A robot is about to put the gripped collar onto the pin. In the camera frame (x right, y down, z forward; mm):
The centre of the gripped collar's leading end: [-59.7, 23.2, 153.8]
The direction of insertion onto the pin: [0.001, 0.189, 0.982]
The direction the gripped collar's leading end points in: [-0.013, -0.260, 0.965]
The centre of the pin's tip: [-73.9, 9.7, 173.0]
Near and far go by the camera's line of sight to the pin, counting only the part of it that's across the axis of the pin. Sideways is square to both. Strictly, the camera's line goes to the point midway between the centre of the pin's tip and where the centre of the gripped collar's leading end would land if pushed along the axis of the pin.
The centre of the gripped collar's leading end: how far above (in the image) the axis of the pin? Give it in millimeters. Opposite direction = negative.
-13.5
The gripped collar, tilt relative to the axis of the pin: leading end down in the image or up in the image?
up
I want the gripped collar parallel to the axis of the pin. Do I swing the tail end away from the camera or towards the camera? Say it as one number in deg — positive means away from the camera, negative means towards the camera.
6.9
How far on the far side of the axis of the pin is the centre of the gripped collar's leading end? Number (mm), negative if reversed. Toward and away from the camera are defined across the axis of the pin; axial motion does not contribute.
-17.5
